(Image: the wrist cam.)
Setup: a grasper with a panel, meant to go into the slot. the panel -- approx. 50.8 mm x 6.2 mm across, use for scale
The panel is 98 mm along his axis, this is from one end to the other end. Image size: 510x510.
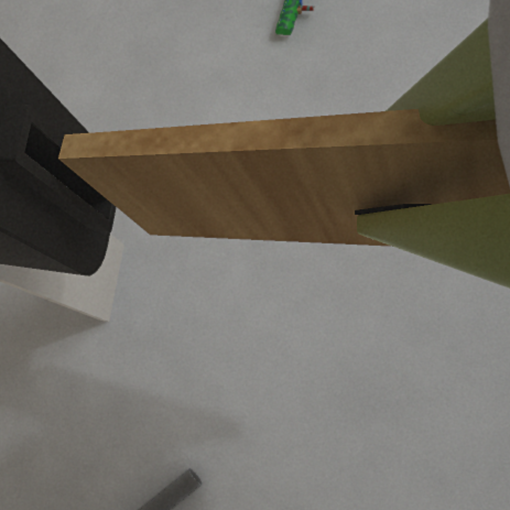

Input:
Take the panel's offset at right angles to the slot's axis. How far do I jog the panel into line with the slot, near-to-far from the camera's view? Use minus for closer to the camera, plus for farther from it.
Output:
-7.7 mm
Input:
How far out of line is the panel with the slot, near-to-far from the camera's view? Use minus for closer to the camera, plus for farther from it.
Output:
+7.7 mm
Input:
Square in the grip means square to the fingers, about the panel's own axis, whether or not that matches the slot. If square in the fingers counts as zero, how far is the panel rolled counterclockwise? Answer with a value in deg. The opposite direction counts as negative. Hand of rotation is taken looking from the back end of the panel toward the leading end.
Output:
-19
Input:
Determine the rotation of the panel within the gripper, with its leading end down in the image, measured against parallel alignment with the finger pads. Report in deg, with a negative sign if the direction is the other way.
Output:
-3
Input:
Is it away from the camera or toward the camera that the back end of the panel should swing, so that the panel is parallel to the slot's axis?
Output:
Away
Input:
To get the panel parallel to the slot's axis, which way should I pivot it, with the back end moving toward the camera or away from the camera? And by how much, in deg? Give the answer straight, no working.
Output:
Away, 7°
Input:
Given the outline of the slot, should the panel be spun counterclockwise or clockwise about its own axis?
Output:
Counterclockwise
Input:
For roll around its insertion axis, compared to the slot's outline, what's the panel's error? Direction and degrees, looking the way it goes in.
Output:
Clockwise 4°
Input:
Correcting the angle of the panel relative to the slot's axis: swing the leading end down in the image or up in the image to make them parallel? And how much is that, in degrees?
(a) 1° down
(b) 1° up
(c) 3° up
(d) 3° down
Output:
c
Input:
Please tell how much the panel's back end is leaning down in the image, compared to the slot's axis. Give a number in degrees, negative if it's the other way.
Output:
-3
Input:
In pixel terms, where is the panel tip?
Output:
(111, 190)
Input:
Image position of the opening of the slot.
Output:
(76, 178)
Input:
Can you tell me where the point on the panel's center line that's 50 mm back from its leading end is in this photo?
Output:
(312, 190)
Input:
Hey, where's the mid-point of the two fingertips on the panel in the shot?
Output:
(366, 185)
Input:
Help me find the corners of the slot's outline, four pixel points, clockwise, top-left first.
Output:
(31, 123), (113, 197), (109, 219), (25, 152)
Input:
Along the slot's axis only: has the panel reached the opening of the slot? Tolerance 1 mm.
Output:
No
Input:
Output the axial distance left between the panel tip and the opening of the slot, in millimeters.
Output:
6.9 mm
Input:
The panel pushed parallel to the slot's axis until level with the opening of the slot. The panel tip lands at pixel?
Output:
(88, 189)
